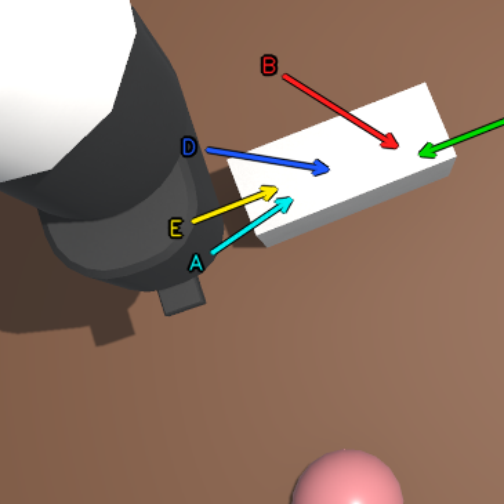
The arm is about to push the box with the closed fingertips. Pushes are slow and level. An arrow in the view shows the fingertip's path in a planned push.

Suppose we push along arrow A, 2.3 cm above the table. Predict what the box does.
It slides along with almost no turn.
